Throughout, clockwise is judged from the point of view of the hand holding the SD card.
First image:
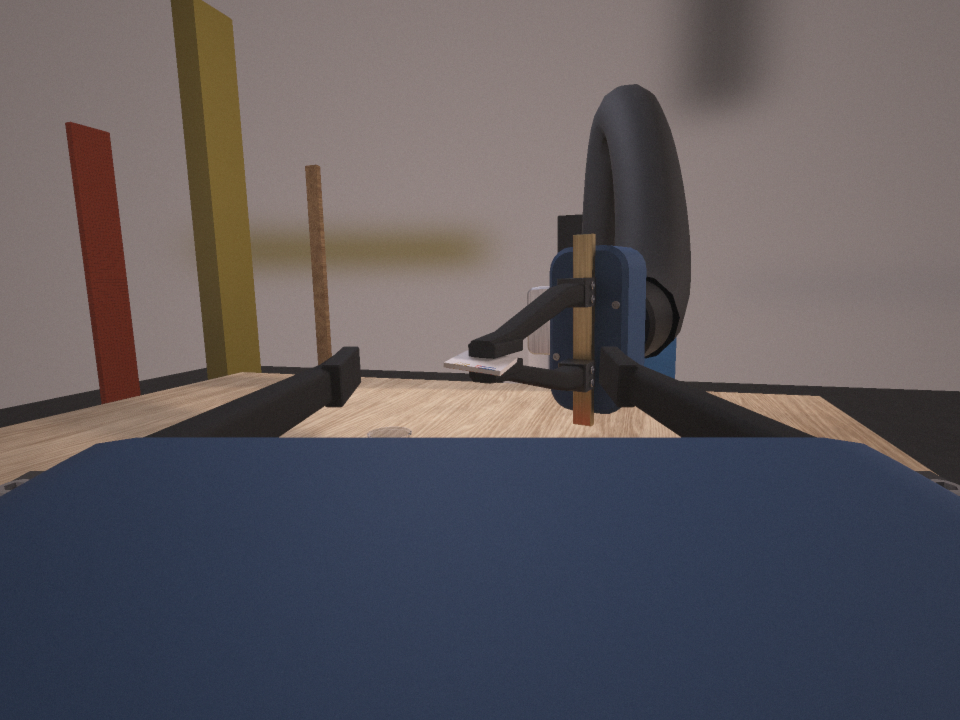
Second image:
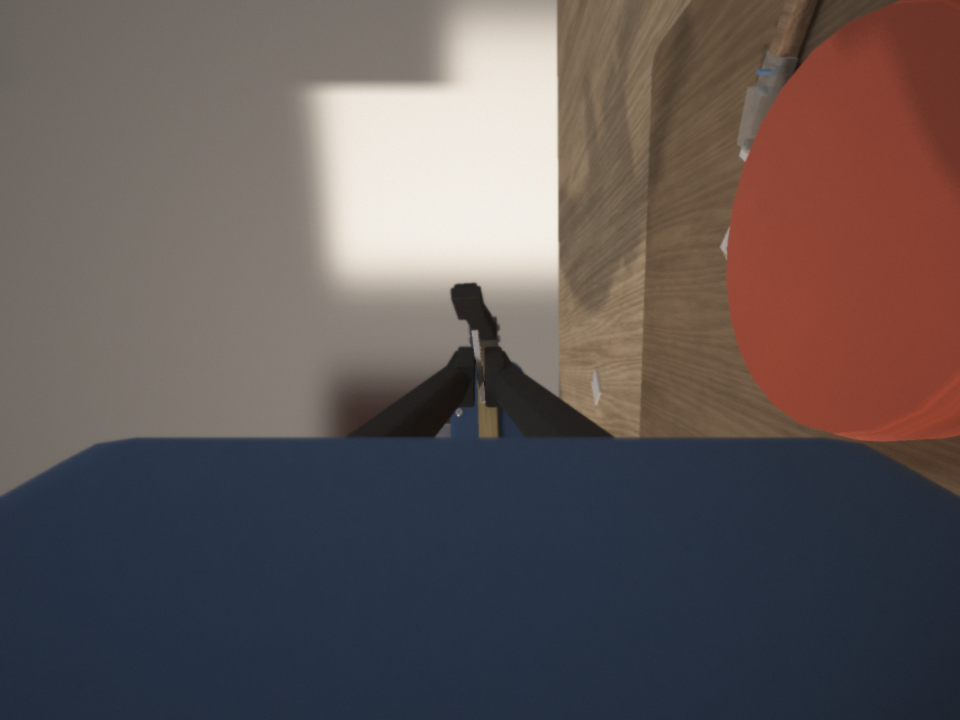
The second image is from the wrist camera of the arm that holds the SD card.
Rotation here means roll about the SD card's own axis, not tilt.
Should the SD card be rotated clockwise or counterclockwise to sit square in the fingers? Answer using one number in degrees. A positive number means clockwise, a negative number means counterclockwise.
7
